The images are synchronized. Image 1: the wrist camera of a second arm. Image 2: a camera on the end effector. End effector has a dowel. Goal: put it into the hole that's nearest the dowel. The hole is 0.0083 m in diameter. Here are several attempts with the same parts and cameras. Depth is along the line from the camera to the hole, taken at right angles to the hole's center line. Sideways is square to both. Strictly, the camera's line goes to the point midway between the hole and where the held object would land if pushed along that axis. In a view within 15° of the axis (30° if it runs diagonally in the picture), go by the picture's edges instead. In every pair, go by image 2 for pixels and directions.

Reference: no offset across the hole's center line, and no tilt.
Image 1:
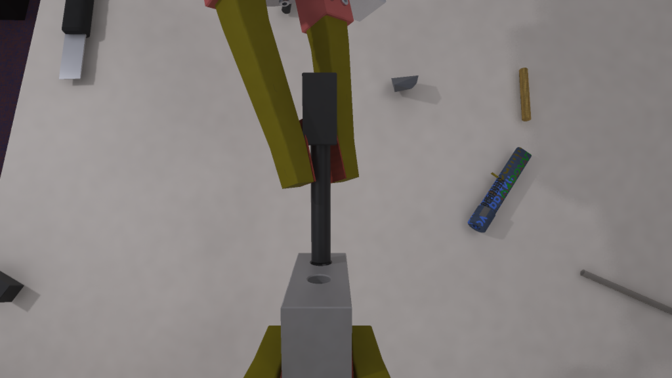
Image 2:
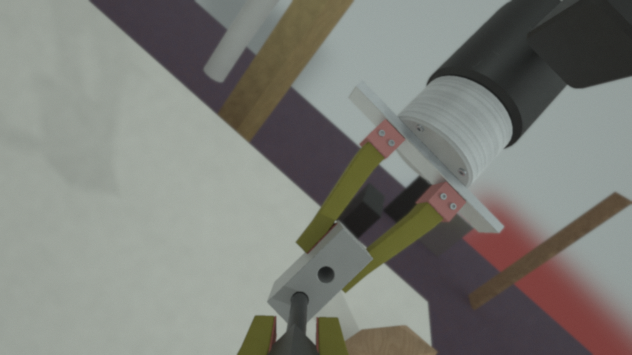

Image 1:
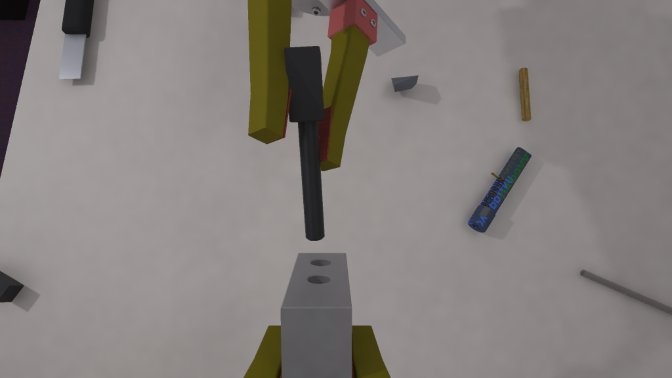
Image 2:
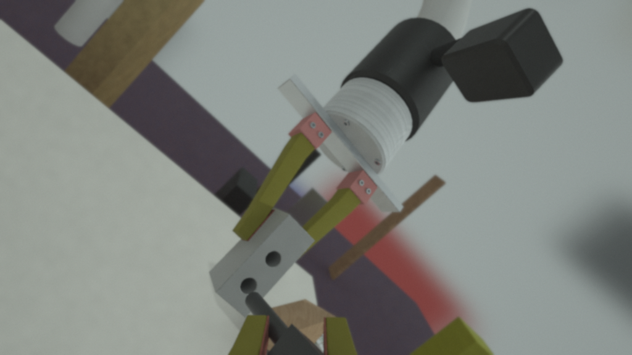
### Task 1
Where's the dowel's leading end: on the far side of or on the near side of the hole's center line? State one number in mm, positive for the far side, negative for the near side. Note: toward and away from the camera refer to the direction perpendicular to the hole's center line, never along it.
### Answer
2.9
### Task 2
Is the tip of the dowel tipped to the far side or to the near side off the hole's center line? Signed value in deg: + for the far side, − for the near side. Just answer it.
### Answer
-2.1
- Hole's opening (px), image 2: [248, 286]
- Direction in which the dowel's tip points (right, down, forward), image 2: [-0.45, -0.04, 0.89]
